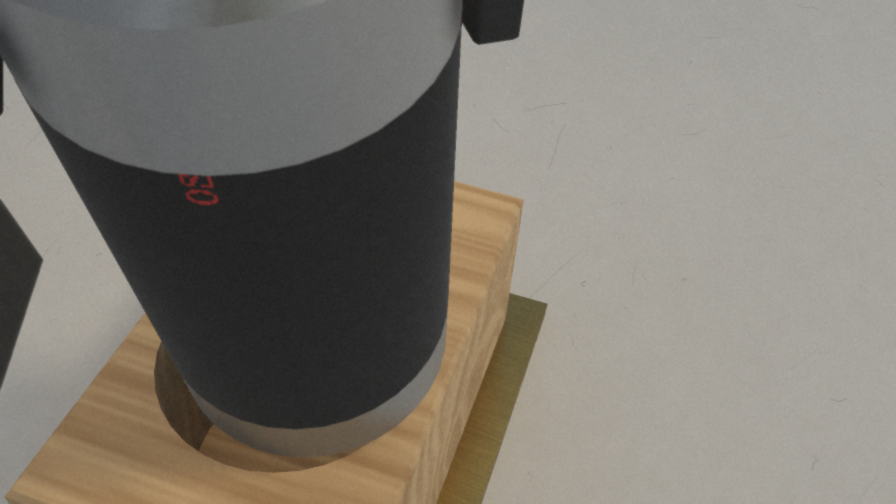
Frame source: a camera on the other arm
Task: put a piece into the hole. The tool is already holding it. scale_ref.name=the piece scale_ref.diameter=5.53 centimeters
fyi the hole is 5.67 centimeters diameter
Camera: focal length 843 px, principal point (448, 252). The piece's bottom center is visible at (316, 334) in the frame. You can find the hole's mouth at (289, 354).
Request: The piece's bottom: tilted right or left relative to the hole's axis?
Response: Right
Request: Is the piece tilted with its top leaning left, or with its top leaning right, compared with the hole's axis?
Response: Left
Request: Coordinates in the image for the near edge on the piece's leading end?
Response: (333, 448)
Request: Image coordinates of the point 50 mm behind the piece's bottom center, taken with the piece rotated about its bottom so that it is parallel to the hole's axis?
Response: (296, 153)
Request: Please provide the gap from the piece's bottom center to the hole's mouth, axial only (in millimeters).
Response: 7.0 mm
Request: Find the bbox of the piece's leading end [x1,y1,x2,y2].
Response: [193, 234, 436, 450]
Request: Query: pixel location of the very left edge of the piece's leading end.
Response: (193, 355)
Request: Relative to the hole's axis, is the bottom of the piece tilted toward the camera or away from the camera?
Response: Away
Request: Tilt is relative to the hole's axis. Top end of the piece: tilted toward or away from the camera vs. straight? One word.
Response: toward
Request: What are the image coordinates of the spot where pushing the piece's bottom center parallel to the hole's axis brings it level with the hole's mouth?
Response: (318, 353)
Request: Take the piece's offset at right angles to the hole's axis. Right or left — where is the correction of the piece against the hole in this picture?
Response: Left
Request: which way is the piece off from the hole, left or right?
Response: right
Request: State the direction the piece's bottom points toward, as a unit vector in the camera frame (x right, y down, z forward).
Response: [-0.02, 0.55, 0.84]
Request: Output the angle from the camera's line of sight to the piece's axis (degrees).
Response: 29°
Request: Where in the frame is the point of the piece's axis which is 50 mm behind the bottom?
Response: (283, 190)
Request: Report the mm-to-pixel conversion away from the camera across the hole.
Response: 3.7
